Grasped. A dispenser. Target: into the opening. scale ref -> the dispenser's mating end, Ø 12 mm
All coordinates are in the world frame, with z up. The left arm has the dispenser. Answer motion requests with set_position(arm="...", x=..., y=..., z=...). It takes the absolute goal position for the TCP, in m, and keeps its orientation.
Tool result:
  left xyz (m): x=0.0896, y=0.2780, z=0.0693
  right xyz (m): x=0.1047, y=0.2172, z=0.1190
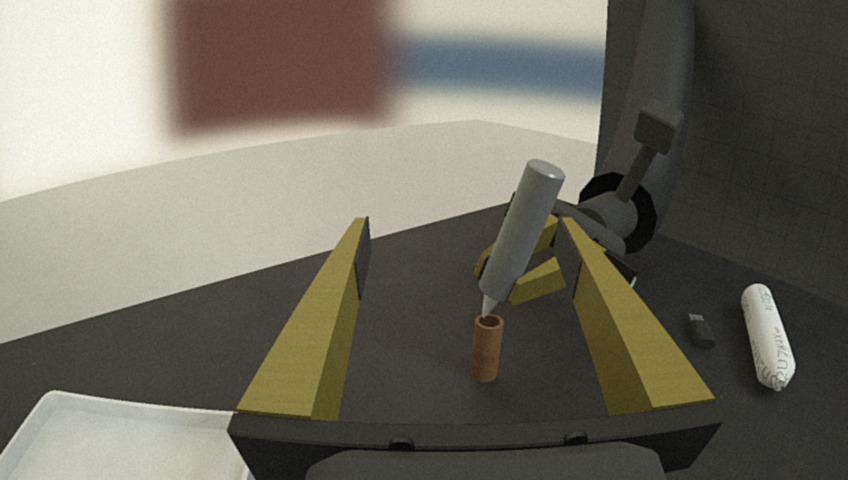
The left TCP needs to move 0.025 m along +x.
set_position(arm="left", x=0.1146, y=0.2780, z=0.0693)
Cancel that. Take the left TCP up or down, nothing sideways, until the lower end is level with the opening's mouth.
set_position(arm="left", x=0.0896, y=0.2780, z=0.0678)
